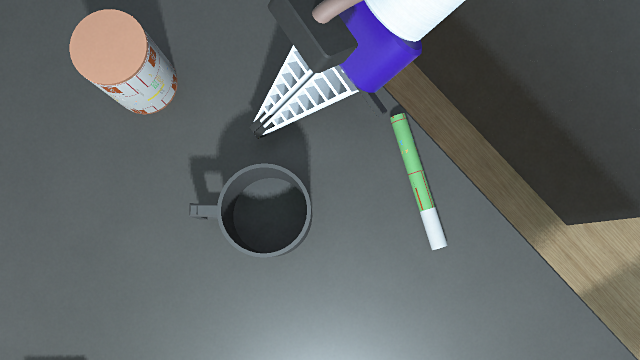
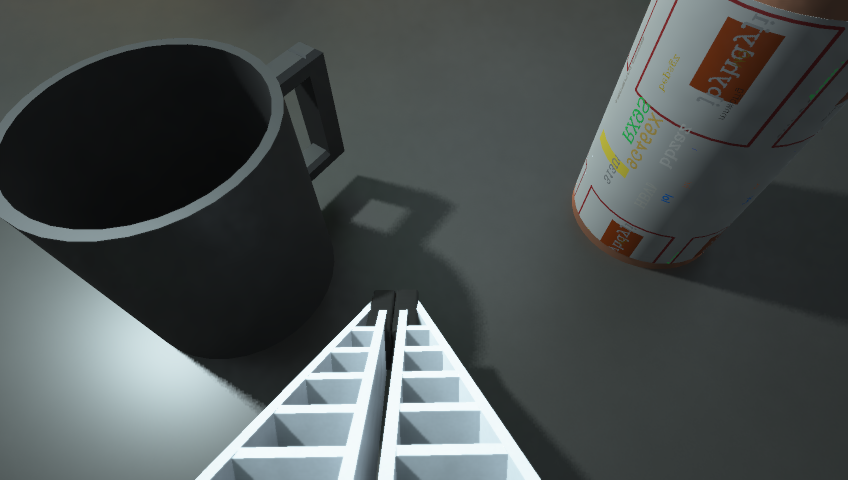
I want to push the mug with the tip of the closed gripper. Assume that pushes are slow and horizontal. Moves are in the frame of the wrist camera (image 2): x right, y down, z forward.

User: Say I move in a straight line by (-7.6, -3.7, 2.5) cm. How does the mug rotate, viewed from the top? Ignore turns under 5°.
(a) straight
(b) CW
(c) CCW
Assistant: a

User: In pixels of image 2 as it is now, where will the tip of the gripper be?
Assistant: (210, 205)
